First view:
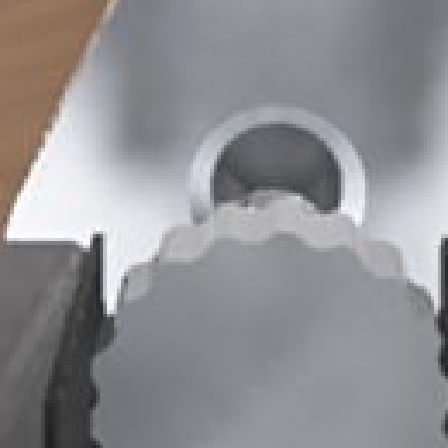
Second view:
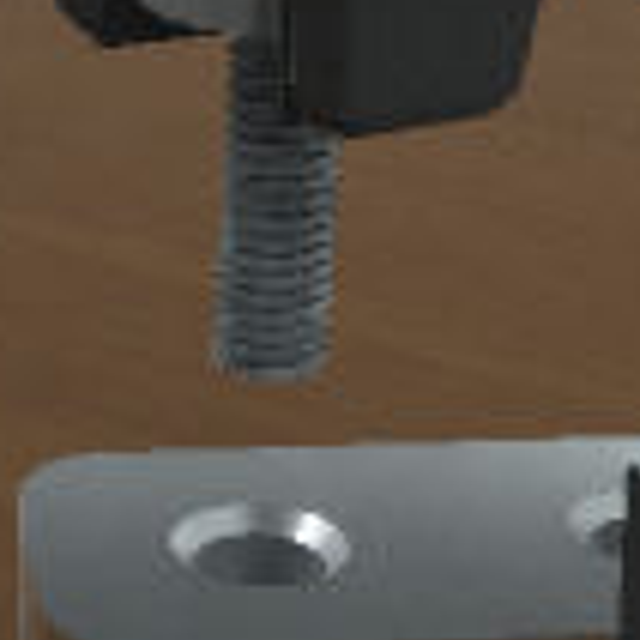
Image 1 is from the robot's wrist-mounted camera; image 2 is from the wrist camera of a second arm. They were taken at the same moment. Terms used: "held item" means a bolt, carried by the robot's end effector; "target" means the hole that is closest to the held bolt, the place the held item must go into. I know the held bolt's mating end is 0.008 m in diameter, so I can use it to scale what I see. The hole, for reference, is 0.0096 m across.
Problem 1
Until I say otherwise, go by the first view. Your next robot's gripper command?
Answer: It's lined up and straight, so guide it straight in.
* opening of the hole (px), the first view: (276,192)
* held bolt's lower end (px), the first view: (272,246)
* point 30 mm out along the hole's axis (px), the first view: (276,320)
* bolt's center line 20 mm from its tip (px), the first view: (271,341)
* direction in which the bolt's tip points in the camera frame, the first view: [-0.02, -0.24, 0.97]
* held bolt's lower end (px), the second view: (269,361)
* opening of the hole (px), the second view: (260,544)
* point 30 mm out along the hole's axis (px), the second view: (285,137)
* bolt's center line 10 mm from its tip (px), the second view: (277,222)
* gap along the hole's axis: 0.0140 m
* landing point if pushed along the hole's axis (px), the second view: (257,542)
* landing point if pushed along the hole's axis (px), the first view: (272,192)
